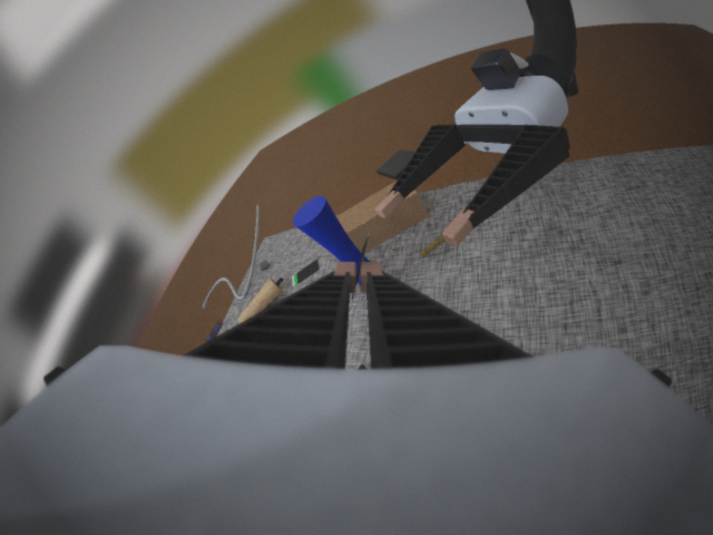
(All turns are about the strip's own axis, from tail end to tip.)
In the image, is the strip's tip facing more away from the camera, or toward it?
Away
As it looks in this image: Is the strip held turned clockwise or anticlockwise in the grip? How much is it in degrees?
12° clockwise
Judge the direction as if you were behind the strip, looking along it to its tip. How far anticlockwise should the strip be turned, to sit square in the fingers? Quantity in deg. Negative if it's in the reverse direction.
12
